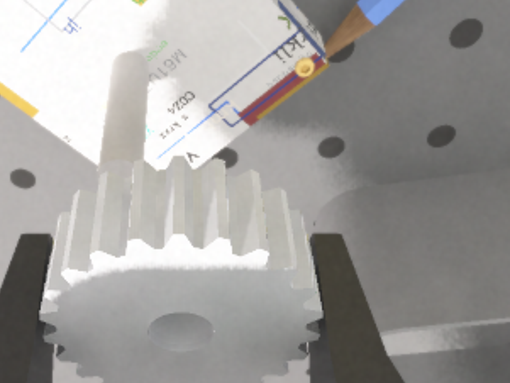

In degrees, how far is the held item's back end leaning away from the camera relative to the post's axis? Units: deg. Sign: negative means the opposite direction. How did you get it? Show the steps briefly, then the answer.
Leading end at (181,256)
10 mm back along its center line: (181,293)
If it were straight, that would be at (181,293)
The difference has a component of 0.0 px towards the camera
At about 3.22 px/mm, that's 0.0 / 3.22 = 0.0 mm
Its back end leans asin(0.0 / 10) = 0° that way
Answer: 0
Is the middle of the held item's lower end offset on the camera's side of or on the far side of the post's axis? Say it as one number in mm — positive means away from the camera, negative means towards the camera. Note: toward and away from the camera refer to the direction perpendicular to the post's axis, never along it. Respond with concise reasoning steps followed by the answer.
Leading end at (181,256), post at (120,177)
Gap along the axis ≈ 36.5 mm
Pushed straight on, it lands at (181,145)
Its miss has a component of 35.7 px towards the camera
Scale that way ≈ 3.16 px/mm
Offset = 35.7 / 3.16 = 11.3 mm
Answer: -11.3
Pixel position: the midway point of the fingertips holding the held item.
(181,242)
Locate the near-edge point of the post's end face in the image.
(120,159)
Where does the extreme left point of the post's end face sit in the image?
(97,176)
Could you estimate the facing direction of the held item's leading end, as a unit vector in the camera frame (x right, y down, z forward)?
[0.00, -0.77, 0.64]
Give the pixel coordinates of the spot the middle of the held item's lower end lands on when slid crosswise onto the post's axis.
(109,287)
